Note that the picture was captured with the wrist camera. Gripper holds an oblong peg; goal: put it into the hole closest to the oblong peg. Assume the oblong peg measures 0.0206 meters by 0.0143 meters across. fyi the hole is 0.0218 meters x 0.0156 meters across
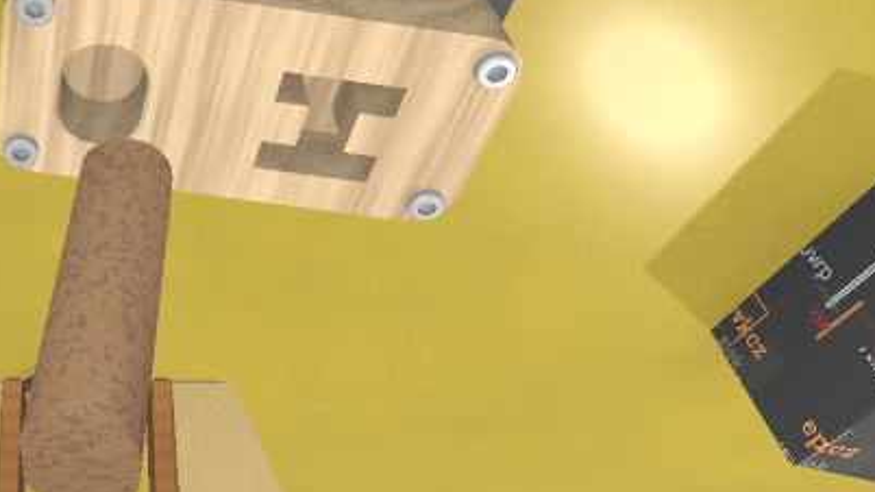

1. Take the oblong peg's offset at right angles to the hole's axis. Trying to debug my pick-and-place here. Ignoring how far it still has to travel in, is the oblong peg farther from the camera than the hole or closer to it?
Closer
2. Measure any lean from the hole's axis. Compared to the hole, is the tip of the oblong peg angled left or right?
Right.
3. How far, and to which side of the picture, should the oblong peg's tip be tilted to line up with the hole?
5° to the left
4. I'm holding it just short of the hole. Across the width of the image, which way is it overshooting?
To the right.
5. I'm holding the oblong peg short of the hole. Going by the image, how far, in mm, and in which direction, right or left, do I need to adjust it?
4.9 mm, left
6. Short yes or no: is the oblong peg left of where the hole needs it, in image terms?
No
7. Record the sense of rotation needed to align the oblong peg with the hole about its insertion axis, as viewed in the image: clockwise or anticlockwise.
clockwise
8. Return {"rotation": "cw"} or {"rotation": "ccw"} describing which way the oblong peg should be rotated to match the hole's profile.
{"rotation": "cw"}
